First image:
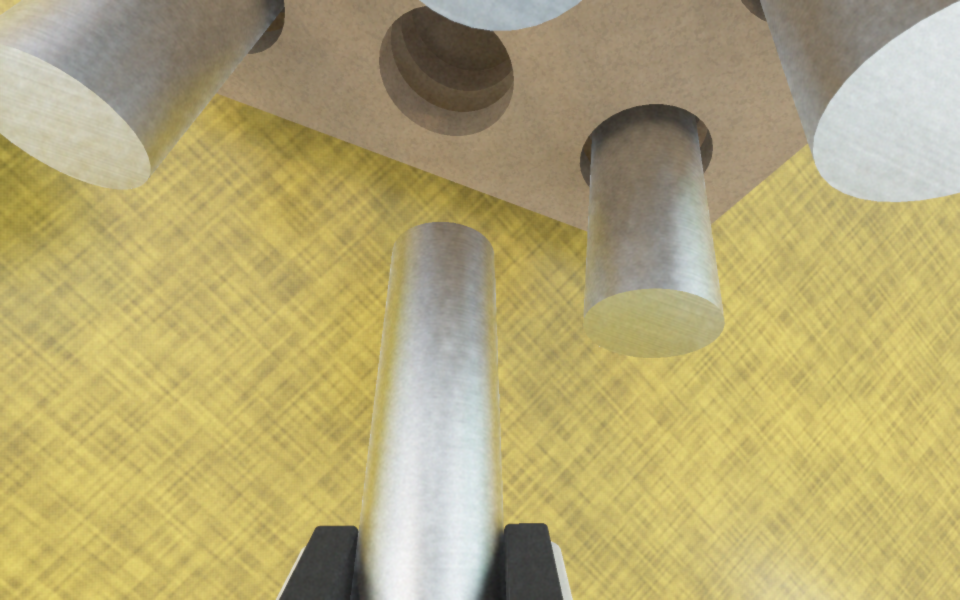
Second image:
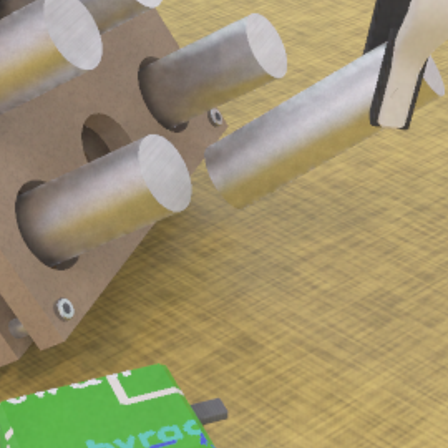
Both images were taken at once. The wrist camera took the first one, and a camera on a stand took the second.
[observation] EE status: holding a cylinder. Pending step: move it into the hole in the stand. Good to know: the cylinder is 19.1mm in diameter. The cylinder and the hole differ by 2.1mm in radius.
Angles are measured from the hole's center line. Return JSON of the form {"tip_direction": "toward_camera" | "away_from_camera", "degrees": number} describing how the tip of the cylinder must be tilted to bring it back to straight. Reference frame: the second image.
{"tip_direction": "away_from_camera", "degrees": 8}
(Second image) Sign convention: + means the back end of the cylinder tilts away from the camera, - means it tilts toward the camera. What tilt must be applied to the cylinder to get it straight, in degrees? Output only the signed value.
-8
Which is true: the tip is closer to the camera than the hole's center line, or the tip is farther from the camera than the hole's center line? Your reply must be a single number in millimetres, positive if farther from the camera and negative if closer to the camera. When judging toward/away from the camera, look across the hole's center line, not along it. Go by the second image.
+15
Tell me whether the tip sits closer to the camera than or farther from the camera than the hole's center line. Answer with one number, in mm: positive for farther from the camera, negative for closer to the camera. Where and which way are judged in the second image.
+15
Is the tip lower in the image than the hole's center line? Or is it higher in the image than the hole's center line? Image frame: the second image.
lower
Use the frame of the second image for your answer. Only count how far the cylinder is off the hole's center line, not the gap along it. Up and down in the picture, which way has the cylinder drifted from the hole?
Down
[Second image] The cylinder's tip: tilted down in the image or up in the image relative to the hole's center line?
down
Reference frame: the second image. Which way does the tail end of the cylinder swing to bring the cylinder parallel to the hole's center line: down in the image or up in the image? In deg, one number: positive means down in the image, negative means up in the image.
+6
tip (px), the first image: x=443, y=256
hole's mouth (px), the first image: x=446, y=78
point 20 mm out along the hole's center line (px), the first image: x=419, y=155
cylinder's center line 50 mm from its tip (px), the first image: x=431, y=558
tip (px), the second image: x=226, y=177
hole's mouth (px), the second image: x=111, y=154
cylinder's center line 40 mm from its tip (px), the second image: x=350, y=106
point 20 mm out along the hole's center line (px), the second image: x=170, y=126
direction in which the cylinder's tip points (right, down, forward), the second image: [-0.83, 0.45, 0.33]
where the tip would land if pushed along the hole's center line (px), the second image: x=167, y=203
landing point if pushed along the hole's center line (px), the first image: x=462, y=183
